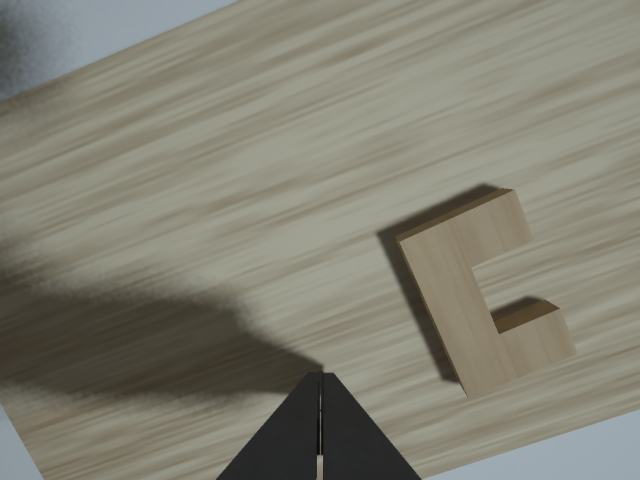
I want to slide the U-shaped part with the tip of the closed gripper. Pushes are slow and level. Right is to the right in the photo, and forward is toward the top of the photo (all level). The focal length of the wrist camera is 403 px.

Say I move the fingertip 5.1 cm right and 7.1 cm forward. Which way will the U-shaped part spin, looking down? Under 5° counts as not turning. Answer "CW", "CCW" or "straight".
CW

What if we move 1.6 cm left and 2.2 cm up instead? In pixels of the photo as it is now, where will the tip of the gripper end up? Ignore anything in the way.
[278, 418]

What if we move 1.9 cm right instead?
[363, 387]

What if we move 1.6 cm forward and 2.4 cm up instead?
[320, 382]

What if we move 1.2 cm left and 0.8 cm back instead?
[293, 403]

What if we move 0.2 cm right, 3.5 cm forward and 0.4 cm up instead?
[325, 312]
